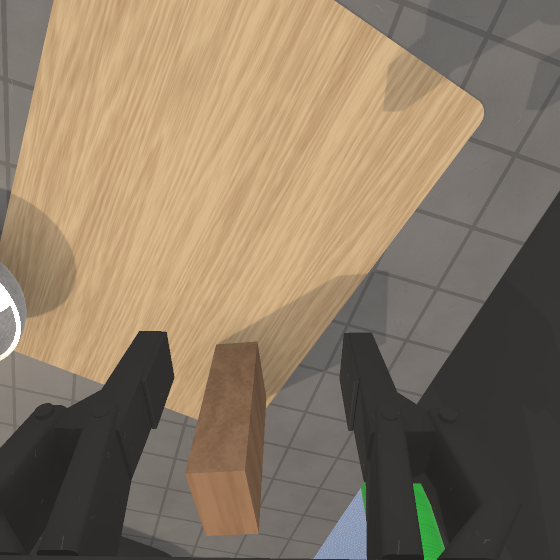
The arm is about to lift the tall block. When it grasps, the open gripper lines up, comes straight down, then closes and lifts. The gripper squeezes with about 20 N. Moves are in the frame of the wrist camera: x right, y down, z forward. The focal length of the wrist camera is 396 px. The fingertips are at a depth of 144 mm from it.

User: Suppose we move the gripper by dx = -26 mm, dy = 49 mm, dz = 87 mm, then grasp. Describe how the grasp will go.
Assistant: It slips out as the fingers close.
